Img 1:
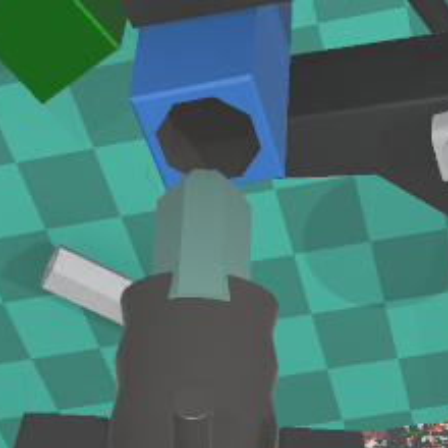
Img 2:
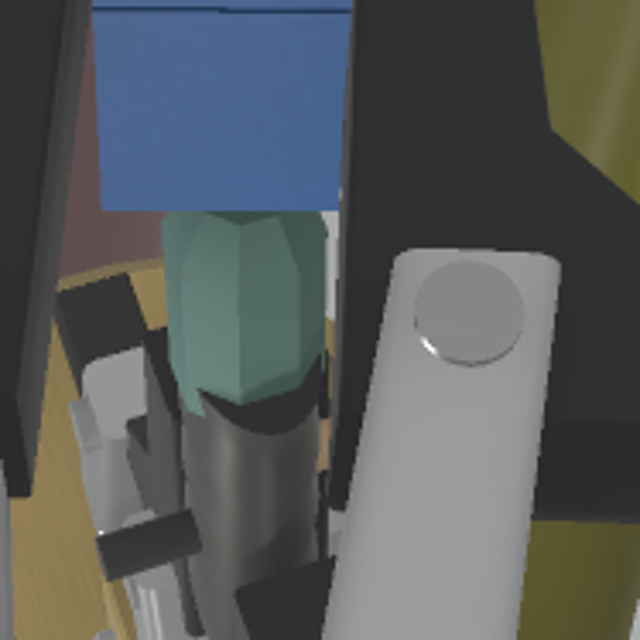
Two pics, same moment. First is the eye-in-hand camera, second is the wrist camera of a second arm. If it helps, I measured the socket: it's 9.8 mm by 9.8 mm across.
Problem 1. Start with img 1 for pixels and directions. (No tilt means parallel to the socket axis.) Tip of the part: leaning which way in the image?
Left
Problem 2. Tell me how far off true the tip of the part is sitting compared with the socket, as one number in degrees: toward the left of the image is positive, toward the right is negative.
2°
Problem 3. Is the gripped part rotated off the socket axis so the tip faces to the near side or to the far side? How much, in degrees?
Near side, 1°
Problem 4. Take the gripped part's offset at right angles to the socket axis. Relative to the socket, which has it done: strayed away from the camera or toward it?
away
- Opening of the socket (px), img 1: [208, 141]
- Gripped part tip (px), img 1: [205, 191]
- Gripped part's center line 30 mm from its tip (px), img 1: [193, 428]
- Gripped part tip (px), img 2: [244, 185]
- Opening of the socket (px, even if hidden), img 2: [221, 124]
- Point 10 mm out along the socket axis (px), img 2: [219, 230]
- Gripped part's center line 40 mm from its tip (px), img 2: [250, 541]
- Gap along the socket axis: 6.0 mm
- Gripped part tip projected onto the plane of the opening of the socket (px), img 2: [245, 119]
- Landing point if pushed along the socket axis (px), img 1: [209, 152]
